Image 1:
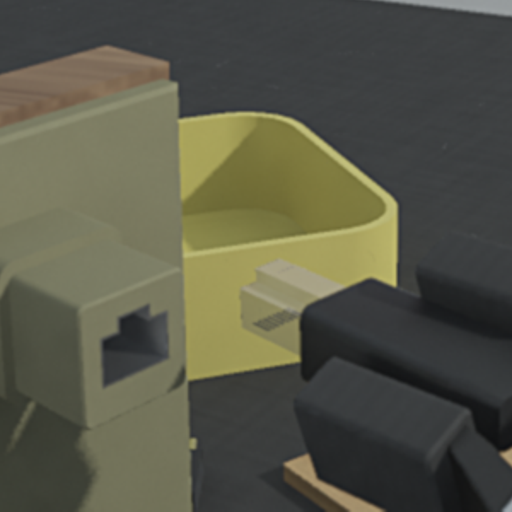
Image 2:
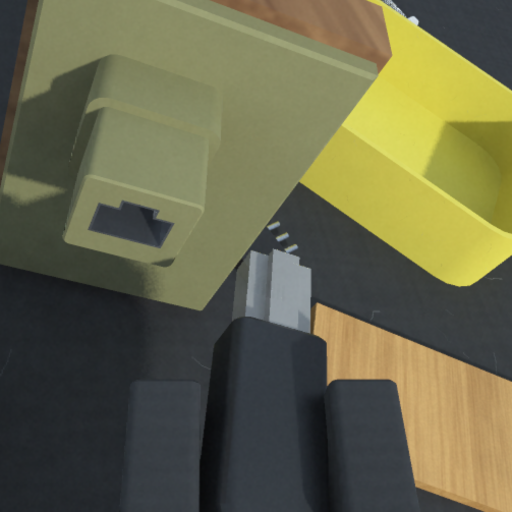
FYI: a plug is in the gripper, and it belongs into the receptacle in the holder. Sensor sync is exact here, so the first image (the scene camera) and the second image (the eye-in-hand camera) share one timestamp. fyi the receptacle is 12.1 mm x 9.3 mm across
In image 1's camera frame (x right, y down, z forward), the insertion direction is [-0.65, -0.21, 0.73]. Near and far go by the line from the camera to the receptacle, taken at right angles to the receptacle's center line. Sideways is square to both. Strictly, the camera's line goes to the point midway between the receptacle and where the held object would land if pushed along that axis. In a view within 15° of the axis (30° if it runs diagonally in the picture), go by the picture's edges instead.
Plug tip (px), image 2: [273, 268]
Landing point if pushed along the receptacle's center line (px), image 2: [273, 265]
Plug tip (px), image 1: [267, 295]
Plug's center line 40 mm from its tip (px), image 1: [471, 389]
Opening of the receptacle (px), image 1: [135, 348]
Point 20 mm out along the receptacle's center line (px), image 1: [234, 397]
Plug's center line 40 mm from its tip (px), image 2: [260, 502]
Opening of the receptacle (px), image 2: [130, 226]
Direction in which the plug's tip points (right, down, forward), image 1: [-0.60, -0.22, 0.77]
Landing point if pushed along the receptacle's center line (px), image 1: [265, 294]

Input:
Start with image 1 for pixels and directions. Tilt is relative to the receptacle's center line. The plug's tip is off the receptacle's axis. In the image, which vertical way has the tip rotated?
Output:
Up

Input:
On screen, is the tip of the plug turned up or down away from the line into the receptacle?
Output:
up

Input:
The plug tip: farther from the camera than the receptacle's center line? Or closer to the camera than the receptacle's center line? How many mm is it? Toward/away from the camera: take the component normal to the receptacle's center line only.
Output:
Farther, 22.1 mm
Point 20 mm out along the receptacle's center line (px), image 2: [113, 332]

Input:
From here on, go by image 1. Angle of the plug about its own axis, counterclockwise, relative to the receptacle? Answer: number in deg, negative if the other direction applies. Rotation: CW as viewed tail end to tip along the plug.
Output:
1

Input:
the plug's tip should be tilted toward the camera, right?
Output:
yes

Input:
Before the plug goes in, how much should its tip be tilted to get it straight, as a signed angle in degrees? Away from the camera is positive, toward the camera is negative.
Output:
-3°

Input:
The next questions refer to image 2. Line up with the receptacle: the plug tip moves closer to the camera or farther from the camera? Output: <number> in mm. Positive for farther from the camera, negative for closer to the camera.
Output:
-9.0

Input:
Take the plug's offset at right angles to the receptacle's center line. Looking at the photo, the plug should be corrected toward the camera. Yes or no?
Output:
Yes
